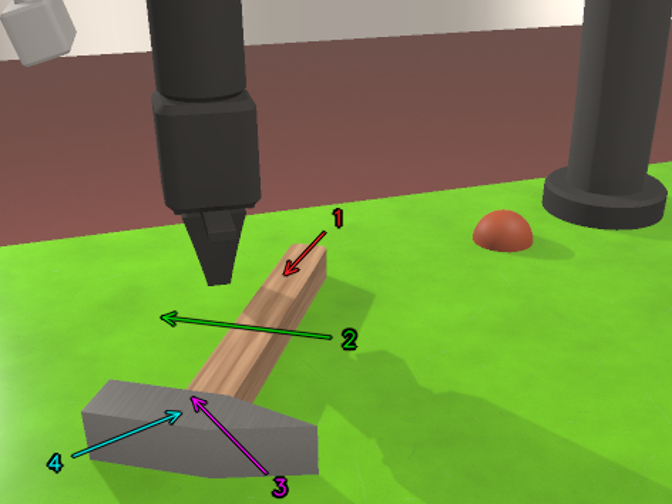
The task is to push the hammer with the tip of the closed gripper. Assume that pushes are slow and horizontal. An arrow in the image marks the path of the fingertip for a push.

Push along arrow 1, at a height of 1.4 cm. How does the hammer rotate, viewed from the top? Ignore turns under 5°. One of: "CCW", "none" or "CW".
none
